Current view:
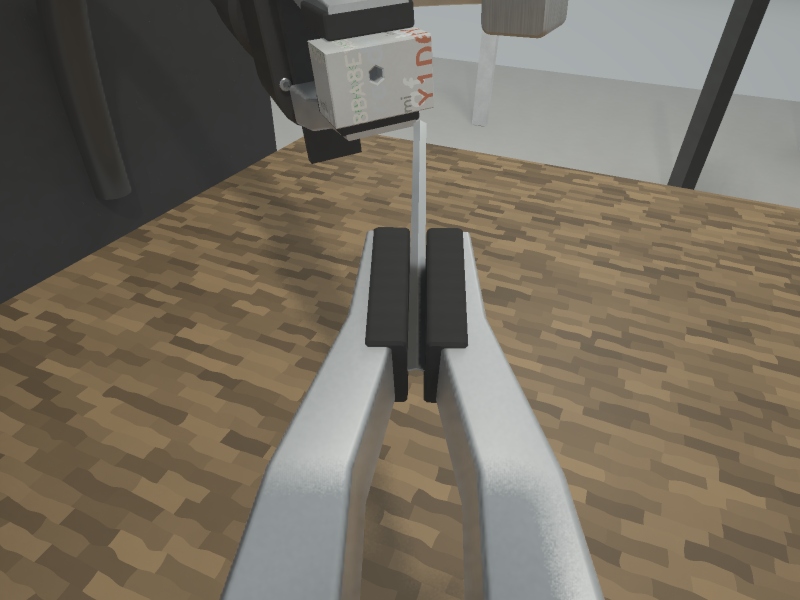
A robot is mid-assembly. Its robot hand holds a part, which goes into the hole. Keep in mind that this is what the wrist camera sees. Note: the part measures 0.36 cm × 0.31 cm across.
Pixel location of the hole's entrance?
[376, 75]
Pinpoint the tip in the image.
[420, 125]
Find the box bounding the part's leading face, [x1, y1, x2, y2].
[413, 119, 426, 131]
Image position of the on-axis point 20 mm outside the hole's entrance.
[407, 96]
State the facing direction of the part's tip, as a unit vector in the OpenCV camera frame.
[0.02, -0.84, 0.54]
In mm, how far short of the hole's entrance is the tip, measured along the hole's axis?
16 mm
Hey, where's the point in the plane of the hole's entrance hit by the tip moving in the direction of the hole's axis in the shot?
[395, 107]
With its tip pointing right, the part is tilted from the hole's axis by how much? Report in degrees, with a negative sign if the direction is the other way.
24
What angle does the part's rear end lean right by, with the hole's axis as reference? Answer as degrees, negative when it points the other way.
-24
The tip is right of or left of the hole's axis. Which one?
Right
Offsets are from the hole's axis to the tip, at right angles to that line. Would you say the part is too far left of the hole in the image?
No
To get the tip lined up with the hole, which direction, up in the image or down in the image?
Up
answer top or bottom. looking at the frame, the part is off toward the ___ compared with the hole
bottom
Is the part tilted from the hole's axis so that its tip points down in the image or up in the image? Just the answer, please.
Up
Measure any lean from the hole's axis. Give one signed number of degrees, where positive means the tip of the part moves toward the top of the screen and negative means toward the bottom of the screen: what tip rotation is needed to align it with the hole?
-19
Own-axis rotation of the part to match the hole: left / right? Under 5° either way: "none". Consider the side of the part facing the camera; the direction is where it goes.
none
